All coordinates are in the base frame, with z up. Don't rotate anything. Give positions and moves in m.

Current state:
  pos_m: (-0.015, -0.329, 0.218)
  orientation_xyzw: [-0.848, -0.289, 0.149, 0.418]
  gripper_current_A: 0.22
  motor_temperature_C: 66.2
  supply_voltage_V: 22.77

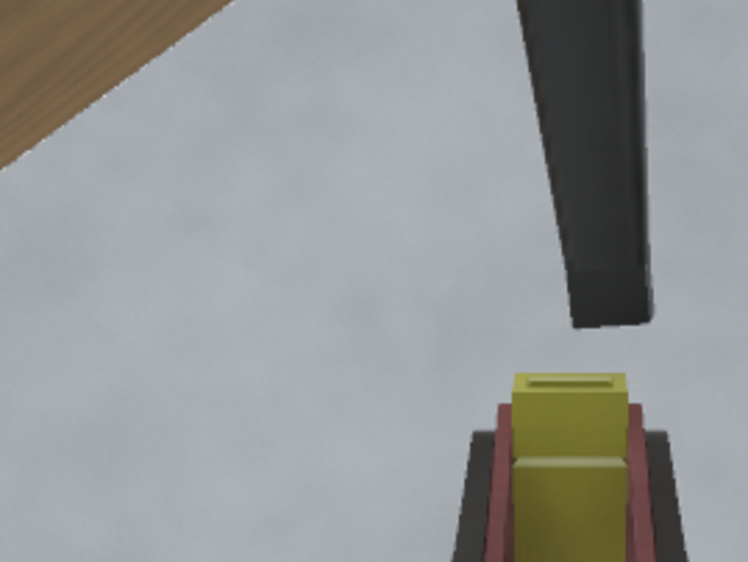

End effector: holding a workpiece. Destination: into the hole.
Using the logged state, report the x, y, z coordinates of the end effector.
(-0.015, -0.329, 0.218)
